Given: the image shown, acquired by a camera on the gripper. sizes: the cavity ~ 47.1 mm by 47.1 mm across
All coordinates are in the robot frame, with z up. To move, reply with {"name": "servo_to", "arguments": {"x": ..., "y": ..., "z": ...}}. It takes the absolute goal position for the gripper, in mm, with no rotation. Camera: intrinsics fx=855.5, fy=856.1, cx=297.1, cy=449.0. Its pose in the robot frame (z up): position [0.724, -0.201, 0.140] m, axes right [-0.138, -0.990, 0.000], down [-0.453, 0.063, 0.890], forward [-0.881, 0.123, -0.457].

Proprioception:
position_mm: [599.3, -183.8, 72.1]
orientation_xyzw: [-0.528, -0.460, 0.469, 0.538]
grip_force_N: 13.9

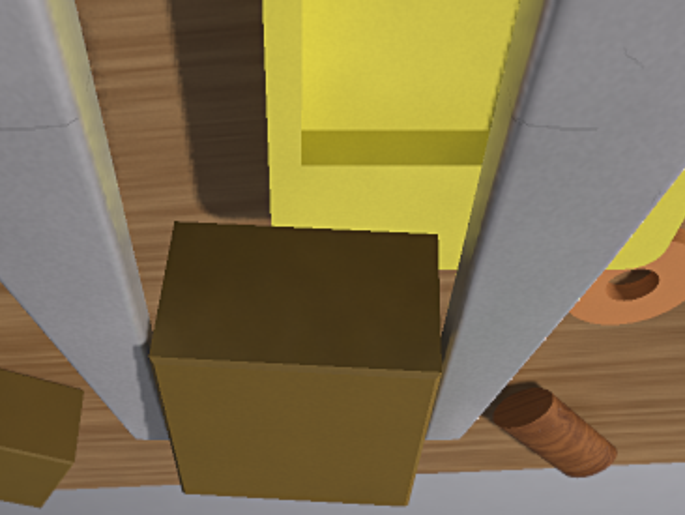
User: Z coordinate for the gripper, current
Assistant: 72.1
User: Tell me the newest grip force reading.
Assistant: 13.9 N
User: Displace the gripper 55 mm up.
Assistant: {"name": "servo_to", "arguments": {"x": 599.3, "y": -183.8, "z": 127.1}}
